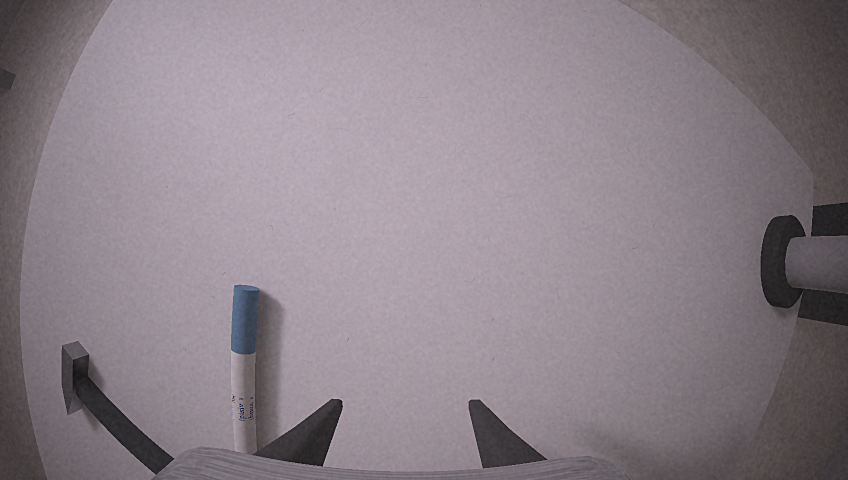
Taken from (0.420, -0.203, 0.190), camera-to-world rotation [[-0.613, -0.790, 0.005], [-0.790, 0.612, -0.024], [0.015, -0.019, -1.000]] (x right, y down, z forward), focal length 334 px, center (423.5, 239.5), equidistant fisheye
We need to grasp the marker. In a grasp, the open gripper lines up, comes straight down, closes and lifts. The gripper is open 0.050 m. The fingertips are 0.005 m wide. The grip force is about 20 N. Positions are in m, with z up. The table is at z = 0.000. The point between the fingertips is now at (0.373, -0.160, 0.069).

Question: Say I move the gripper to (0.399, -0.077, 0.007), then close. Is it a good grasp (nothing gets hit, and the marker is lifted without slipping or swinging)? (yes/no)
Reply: no

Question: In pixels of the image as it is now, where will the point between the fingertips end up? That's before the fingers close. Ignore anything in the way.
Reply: (279, 395)

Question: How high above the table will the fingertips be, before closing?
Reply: 0.007 m

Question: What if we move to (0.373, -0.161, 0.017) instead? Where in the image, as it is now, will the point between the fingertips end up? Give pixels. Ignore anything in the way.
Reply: (409, 362)

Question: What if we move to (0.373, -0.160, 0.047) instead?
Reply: (406, 384)

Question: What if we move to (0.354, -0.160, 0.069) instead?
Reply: (435, 437)

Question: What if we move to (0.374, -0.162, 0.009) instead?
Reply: (411, 356)

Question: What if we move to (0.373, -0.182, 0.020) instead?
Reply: (442, 340)

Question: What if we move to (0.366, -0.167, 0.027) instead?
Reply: (426, 372)
